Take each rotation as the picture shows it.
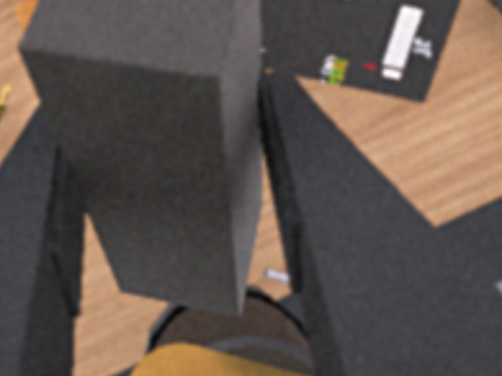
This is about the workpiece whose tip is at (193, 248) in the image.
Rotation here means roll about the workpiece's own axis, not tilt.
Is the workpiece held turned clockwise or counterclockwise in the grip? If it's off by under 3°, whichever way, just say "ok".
clockwise
